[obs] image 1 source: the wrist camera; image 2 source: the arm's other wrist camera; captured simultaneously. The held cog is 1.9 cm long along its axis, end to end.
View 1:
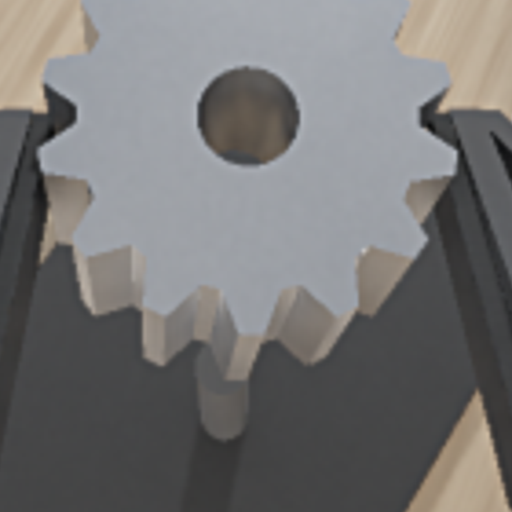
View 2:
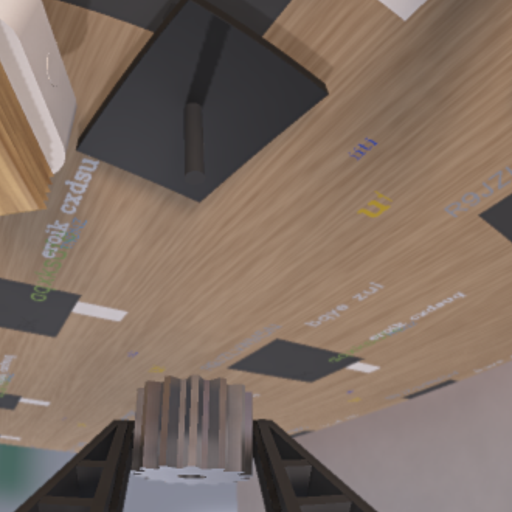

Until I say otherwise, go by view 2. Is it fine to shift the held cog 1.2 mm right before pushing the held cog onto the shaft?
Not yet. Swing the held cog's back end 3° right and 2° farther from the camera, pivoting on its leading end. Then make that move, and guide it straight on.
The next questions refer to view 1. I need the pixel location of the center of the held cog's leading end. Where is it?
[233, 193]
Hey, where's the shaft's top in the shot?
[222, 366]
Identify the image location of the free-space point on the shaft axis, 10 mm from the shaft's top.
[222, 347]
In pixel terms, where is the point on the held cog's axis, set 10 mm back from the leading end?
[240, 154]
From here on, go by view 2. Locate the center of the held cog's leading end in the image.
[194, 395]
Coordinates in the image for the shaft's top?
[194, 177]
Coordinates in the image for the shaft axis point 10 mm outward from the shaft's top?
[195, 203]
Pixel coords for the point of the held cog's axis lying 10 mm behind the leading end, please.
[193, 438]
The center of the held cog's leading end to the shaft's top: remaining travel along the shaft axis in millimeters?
65.5 mm
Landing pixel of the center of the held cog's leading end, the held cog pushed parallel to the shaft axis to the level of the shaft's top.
[190, 177]
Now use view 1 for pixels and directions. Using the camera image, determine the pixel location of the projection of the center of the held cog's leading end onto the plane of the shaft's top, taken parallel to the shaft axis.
[233, 366]
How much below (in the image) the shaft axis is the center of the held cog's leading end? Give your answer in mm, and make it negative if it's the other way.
0.0
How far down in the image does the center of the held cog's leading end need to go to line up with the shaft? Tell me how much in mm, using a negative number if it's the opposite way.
0.0
